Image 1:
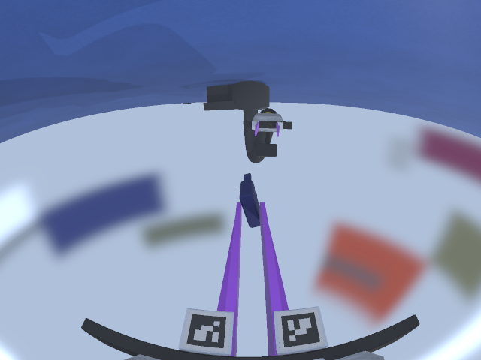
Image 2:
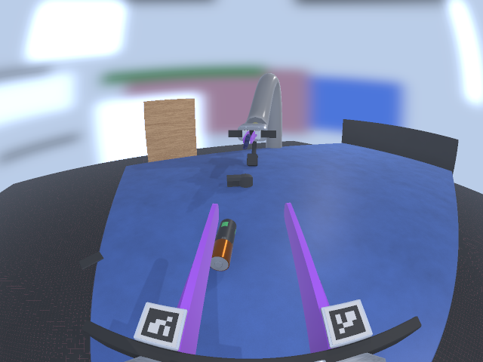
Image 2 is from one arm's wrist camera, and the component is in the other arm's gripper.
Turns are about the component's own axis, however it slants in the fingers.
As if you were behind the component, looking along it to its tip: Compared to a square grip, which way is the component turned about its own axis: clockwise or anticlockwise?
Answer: Anticlockwise

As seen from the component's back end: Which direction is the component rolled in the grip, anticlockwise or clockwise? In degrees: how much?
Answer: 15° anticlockwise

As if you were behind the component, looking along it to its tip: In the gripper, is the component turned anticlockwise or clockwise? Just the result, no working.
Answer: Anticlockwise
